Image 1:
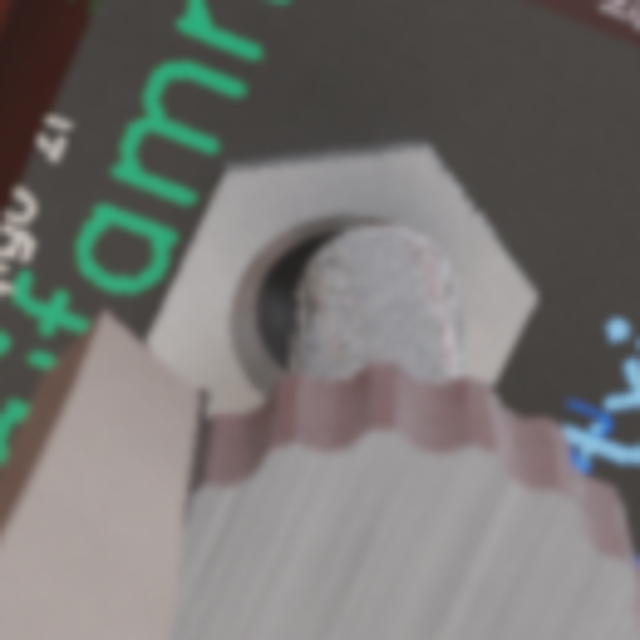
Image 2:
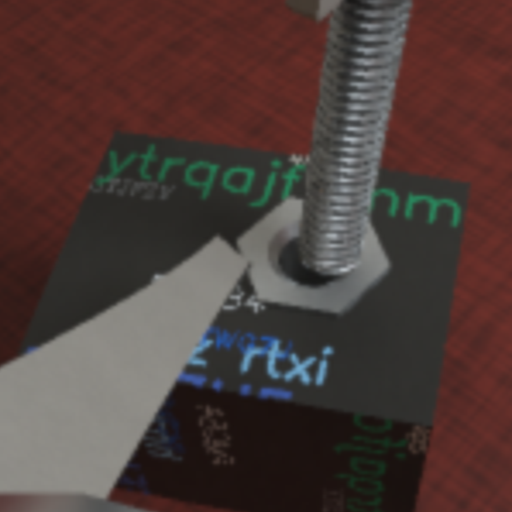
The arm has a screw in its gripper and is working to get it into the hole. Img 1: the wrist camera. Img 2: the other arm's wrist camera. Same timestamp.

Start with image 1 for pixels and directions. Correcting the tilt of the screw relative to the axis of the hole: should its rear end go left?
No
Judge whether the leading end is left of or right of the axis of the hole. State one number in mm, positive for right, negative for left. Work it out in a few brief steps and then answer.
Leading end at (379, 301), hole at (342, 320)
Gap along the axis ≈ 2.2 mm
Pushed straight in, it lands at (376, 289)
Its miss has a component of 40.3 px right
Scale that way ≈ 13.65 px/mm
Offset = 40.3 / 13.65 = 3.0 mm
Answer: +3.0
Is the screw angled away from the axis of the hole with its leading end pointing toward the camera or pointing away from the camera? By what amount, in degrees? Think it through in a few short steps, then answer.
If it were straight, the screw would be seen about 23° from end-on
It's seen about 15° from end-on
Its rear end leans 23 - 15 = 8° toward the camera, so its leading end points away from the camera
Answer: Away, 8°
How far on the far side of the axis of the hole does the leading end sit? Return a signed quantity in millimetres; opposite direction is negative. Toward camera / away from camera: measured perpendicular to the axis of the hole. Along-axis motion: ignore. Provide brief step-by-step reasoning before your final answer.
Image 1: leading end at (379, 301), hole at (342, 320)
Image 2: leading end at (328, 252), hole at (312, 252)
Let g be the gap along the axis, d the offset away from image 1's camera, and s the offset to the right in image 1
s ≈ 3.0 mm
In image 1 it looks -0.8 mm out along the axis: 0.4 g + 0.92 d - 0.01 s = -0.8
In image 2 it looks 0.0 mm out along the axis: 0.63 g - 0.34 d - 0.7 s = 0.0
Solving: g = 2.3 mm, d = -1.9 mm
Answer: -1.9
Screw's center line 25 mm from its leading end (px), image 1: (379, 403)
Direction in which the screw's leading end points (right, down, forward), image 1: [0.04, -0.33, 0.94]
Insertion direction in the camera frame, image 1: [-0.06, -0.45, 0.89]
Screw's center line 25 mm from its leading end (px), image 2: (347, 145)
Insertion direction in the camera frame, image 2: [-0.04, 0.53, 0.85]
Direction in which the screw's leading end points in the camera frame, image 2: [-0.14, 0.62, 0.77]
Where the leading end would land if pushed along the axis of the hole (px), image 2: (328, 260)
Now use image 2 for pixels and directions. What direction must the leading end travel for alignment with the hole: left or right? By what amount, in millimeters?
Left, 2.9 mm
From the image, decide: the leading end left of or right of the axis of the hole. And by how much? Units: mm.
Right, 2.9 mm
